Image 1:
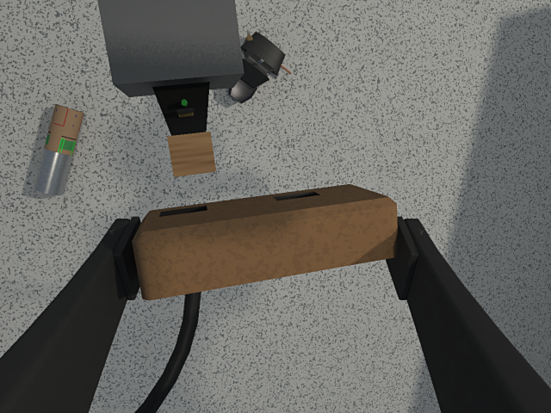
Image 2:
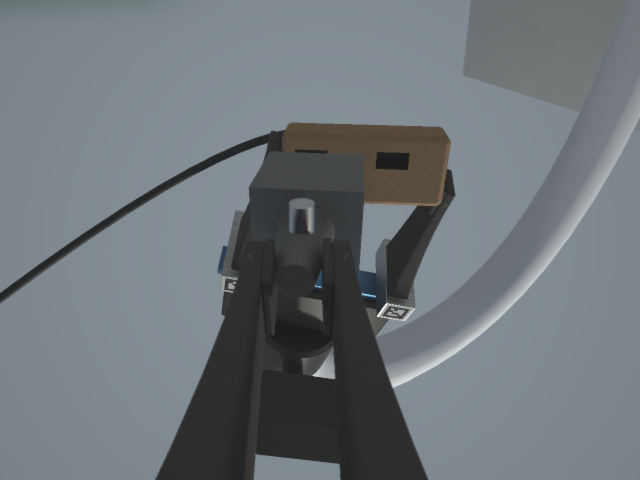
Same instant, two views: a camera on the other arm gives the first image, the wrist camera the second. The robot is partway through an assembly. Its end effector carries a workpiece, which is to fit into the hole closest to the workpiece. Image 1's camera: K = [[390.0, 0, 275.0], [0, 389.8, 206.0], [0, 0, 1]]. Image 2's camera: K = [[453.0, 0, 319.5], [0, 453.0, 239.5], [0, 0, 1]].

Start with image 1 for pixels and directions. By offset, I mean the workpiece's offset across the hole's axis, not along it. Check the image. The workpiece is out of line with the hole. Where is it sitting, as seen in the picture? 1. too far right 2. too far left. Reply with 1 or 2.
1

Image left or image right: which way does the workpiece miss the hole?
Image right

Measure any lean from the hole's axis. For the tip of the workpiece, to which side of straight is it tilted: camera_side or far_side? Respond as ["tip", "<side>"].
["tip", "camera_side"]

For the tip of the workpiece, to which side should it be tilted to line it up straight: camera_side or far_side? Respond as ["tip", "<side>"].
["tip", "far_side"]

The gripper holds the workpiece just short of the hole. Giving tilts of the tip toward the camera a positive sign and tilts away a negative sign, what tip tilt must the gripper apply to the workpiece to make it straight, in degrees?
-2°
